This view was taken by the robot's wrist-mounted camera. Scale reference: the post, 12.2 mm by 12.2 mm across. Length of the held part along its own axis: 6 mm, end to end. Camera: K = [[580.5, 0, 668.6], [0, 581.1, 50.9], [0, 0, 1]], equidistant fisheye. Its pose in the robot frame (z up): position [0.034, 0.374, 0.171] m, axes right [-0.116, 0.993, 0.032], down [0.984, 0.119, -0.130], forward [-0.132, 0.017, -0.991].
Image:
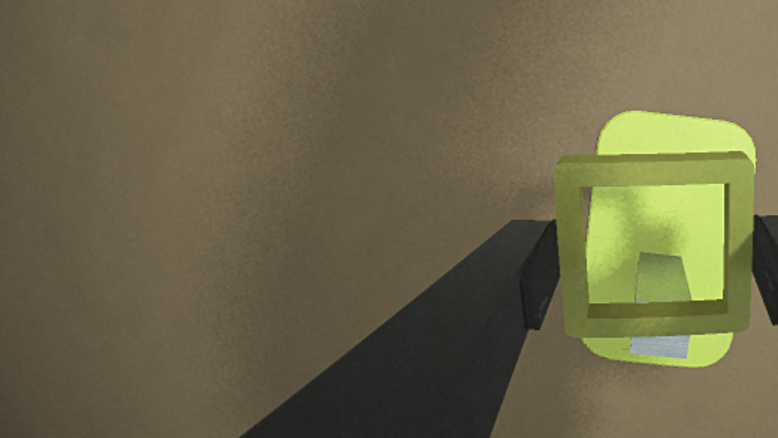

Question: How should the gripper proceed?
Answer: Swing the held part's tail end 11° toward the top of the picture, pivoting on its leading end. Twist it 8° clockwise, as seen from its tail end. Move the held part 23.6 mm toward the bottom of the picture. Then push it straight on.

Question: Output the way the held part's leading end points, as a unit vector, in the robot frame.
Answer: [-0.19, -0.05, -0.98]

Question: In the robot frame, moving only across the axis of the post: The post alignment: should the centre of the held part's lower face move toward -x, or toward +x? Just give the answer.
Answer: +x

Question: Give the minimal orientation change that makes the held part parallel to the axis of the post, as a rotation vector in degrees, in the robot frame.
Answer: [3, -11, 0]

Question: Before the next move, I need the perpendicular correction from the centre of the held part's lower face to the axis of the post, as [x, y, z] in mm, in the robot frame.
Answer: [23.3, 4.2, 0.0]
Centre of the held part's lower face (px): [654, 241]
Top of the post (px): [661, 330]
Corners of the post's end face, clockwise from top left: [635, 301], [693, 306], [686, 358], [629, 353]
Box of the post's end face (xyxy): [629, 301, 693, 358]
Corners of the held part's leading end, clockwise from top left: [557, 154], [747, 150], [743, 315], [569, 321]
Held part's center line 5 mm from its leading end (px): [655, 253]
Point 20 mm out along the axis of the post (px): [663, 367]
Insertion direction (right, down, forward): [-0.03, 0.13, 0.99]
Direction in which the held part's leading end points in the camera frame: [-0.06, -0.07, 1.00]
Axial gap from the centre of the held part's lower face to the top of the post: 19.6 mm
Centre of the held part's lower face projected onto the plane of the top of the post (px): [654, 223]
